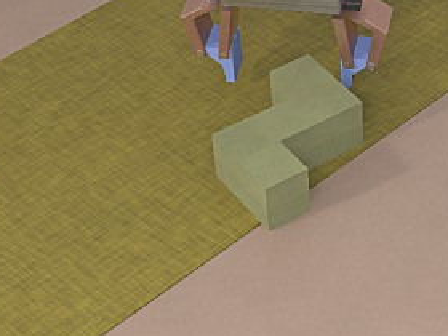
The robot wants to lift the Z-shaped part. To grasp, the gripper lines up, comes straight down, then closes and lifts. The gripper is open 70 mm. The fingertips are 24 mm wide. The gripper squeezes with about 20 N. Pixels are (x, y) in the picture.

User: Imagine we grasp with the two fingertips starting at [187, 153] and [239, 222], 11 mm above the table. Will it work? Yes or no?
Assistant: No
